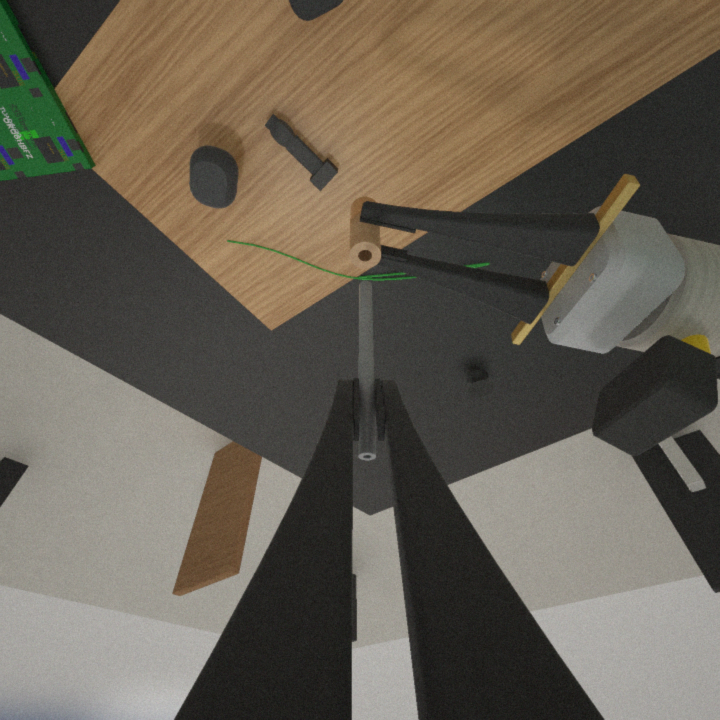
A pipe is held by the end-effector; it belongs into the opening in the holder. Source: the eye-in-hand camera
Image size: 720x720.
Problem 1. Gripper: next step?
It's lined up and straight, so guide it straight in.
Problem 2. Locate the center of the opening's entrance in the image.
[365, 255]
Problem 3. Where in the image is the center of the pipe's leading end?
[365, 285]
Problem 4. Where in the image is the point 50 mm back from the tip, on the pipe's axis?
[366, 362]
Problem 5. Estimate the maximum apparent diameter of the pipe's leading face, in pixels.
13 px
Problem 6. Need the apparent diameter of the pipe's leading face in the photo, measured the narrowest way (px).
10 px
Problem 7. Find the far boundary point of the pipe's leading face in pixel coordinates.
[365, 290]
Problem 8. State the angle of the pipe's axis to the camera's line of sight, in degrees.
41°
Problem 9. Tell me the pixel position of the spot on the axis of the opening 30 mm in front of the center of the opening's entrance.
[365, 292]
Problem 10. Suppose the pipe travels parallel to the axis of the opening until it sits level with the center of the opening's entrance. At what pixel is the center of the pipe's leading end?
[365, 255]
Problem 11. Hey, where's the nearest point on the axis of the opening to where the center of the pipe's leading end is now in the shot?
[365, 285]
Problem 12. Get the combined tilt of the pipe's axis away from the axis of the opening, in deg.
0°
